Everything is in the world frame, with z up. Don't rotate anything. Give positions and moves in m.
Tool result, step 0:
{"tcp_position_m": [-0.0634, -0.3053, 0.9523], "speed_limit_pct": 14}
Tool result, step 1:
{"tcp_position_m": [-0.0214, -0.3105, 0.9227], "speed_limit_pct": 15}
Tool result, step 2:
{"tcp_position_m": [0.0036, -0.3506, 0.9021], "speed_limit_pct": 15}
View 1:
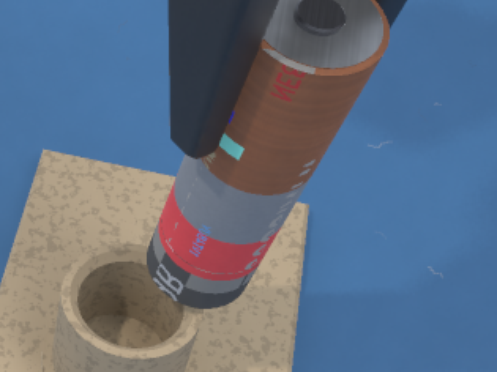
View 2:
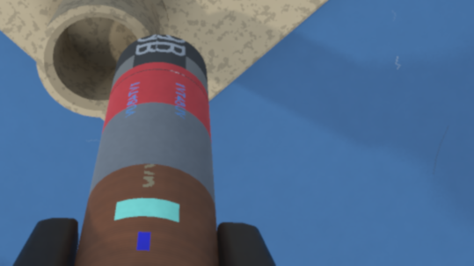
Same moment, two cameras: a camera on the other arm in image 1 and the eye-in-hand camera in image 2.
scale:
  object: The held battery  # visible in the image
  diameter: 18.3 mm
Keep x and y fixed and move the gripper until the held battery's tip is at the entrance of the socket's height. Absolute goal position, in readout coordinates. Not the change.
[0.0036, -0.3506, 0.8992]
